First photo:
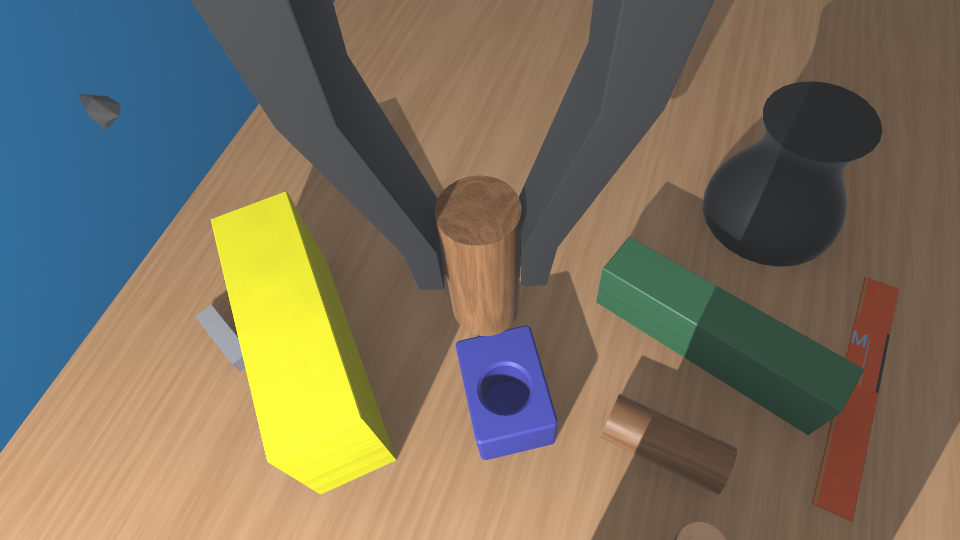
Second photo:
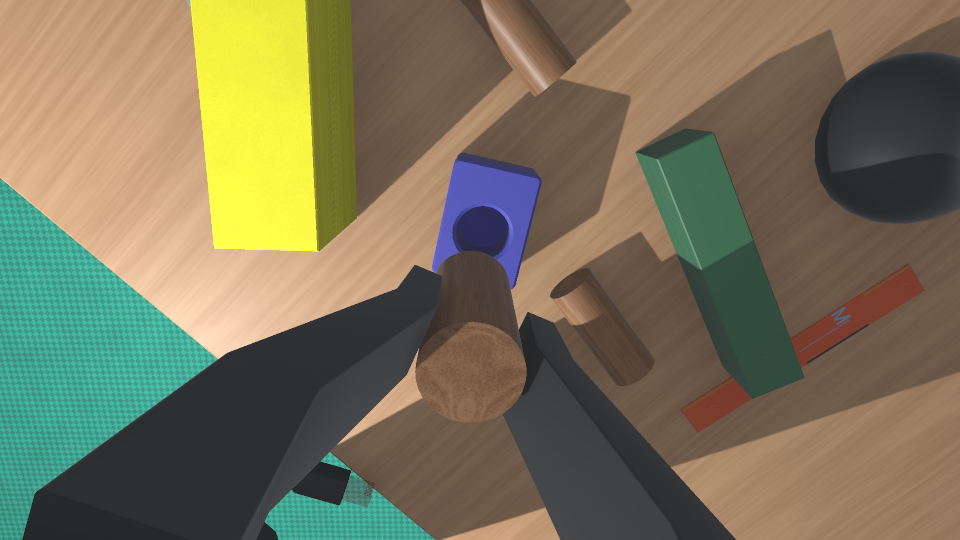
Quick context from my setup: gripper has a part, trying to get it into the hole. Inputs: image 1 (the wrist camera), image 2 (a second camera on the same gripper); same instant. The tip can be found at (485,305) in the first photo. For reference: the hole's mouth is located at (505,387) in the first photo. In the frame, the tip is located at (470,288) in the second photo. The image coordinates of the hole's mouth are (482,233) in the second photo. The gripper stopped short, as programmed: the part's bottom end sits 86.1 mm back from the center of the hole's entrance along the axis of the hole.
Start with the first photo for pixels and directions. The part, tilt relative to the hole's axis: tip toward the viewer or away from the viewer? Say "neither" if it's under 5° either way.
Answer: neither
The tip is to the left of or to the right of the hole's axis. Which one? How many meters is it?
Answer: left, 0.0034 m
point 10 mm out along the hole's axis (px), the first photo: (504,380)
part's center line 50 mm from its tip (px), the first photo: (479,225)
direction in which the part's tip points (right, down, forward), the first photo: [0.05, 0.51, 0.86]
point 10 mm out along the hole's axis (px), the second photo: (482,238)
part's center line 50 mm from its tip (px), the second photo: (470,358)
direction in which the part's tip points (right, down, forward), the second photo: [-0.01, -0.29, 0.96]
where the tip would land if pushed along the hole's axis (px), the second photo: (475,230)
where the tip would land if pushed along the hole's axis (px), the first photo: (498,388)
